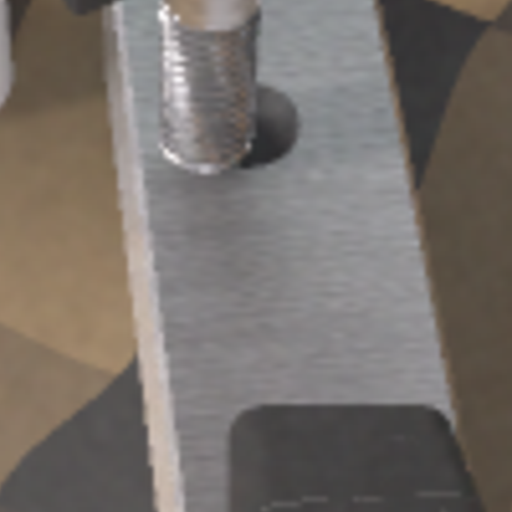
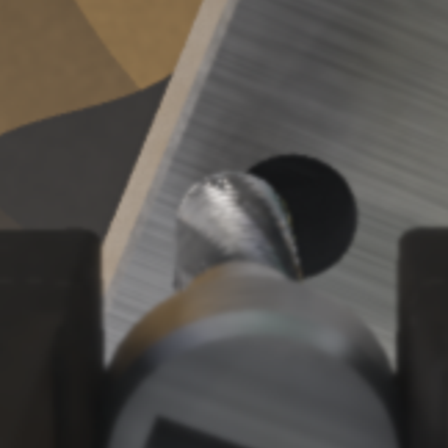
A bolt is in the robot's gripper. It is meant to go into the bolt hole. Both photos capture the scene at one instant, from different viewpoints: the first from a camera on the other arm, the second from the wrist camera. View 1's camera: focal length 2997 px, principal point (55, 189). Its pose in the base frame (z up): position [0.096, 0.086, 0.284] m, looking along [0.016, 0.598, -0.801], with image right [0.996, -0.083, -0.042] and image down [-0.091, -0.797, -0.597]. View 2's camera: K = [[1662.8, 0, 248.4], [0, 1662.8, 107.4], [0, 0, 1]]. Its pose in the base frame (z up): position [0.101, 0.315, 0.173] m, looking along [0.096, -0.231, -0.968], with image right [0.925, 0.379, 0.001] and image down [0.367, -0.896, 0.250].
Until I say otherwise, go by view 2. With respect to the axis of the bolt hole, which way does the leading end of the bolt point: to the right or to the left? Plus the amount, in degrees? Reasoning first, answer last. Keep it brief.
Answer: Leading end at (232, 226)
30 mm back along its center line: (244, 368)
If it were straight, that would be at (228, 369)
The difference has a component of 16.2 px to the right
At about 14.98 px/mm, that's 16.2 / 14.98 = 1.1 mm
Its back end leans asin(1.1 / 30) = 2° that way, so its leading end points to the left
Answer: 2 deg left
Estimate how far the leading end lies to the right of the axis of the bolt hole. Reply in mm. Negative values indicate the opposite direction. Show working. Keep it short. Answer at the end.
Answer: Leading end at (232, 226), bolt hole at (291, 217)
Gap along the axis ≈ 1.3 mm
Pushed straight in, it lands at (232, 221)
Its miss has a component of 59.1 px to the left
Scale that way ≈ 11.77 px/mm
Offset = 59.1 / 11.77 = 5.0 mm
Answer: -5.0
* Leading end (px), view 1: (205, 137)
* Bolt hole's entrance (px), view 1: (246, 124)
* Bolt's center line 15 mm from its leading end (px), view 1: (209, 42)
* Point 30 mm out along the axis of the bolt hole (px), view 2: (303, 357)
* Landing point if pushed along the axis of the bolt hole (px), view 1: (205, 144)
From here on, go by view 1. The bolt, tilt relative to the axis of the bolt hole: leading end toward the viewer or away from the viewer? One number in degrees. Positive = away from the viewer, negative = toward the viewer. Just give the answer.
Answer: -1
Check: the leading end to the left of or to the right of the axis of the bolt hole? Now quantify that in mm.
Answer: 4.2 mm left
